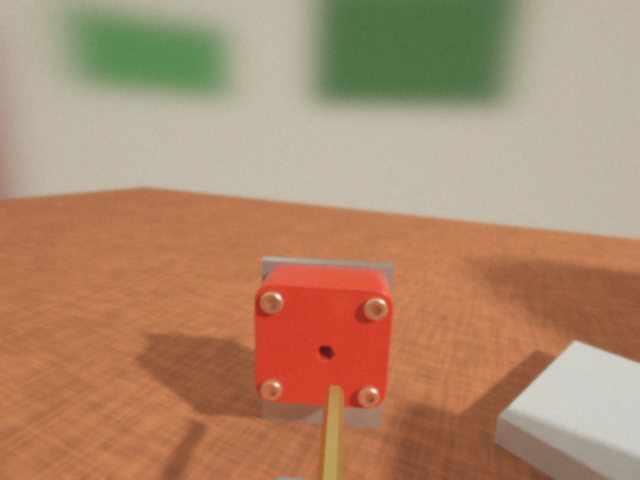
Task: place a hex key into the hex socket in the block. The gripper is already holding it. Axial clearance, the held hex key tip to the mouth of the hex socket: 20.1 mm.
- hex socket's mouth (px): (325, 353)
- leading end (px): (334, 391)
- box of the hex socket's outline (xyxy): [316, 346, 333, 361]
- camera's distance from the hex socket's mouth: 11.6 cm
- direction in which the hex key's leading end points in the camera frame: [0.05, -0.24, 0.97]
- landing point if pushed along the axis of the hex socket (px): (336, 349)
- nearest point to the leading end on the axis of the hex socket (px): (320, 397)
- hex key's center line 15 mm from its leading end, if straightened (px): (332, 438)
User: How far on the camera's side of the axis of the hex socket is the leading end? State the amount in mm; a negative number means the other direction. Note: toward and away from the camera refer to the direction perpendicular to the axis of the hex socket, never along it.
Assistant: 2.0
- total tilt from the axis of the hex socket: 0.0°
